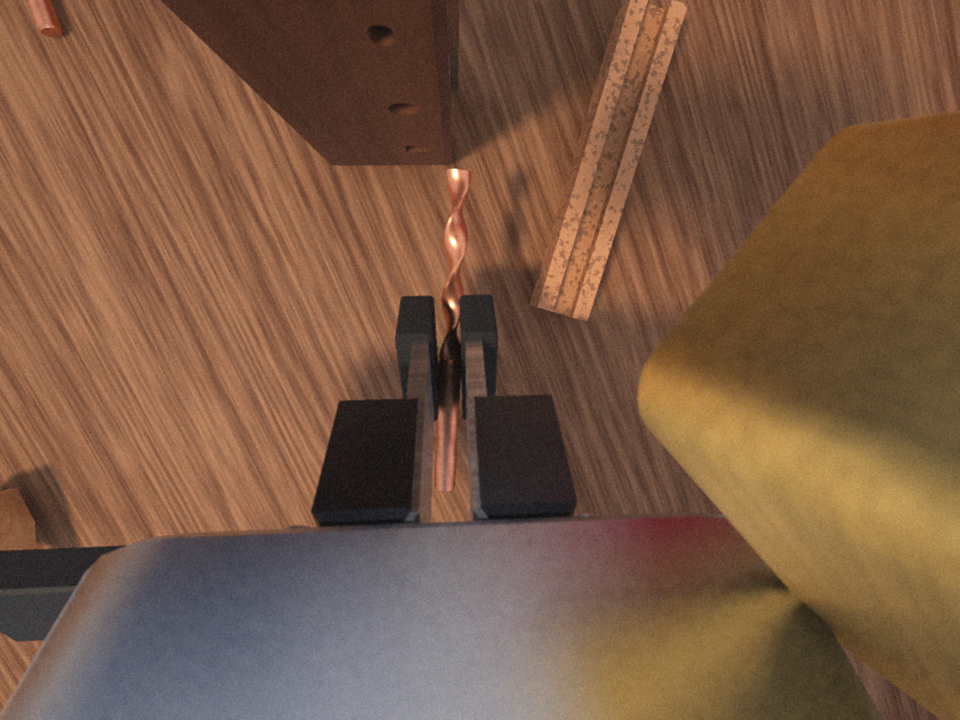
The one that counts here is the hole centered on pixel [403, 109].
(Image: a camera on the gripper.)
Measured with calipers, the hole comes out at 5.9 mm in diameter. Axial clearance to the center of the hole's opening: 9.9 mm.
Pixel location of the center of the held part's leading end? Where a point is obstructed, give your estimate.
(459, 170)
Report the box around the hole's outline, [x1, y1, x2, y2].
[387, 103, 418, 114]
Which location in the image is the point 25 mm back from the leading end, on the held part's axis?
(453, 288)
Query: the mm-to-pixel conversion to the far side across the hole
2.0
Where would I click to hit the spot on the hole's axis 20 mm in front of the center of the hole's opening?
(407, 215)
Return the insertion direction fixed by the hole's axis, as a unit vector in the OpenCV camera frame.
[-0.02, -0.99, -0.16]
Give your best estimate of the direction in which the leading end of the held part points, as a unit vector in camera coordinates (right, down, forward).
[0.06, -0.97, -0.24]
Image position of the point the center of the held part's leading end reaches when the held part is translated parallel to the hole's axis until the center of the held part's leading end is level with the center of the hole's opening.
(457, 120)
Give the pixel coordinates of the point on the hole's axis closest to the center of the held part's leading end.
(405, 162)
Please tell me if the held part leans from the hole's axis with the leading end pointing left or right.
Right
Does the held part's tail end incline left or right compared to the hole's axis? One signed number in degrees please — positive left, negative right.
+4
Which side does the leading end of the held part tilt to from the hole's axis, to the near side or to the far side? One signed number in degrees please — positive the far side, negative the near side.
-5
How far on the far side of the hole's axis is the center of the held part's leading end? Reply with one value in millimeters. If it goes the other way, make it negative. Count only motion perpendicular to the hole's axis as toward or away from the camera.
+6
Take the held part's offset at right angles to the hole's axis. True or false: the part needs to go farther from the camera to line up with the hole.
False
